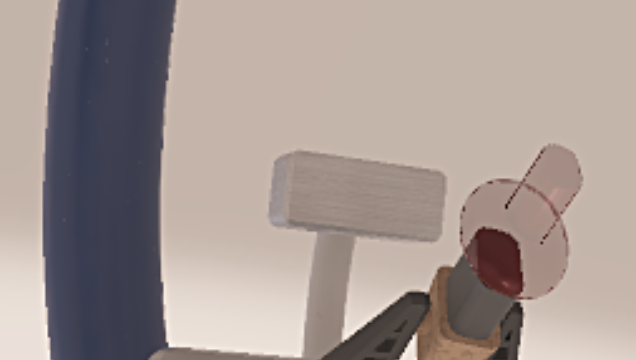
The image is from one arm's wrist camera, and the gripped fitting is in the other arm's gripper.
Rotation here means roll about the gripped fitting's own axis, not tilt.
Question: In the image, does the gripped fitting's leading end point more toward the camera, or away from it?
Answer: toward
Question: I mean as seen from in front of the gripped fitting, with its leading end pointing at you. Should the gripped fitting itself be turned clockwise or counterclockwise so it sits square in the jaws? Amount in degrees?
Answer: counterclockwise, 8°
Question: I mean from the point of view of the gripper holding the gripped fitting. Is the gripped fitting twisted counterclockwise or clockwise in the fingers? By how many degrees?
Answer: counterclockwise, 8°
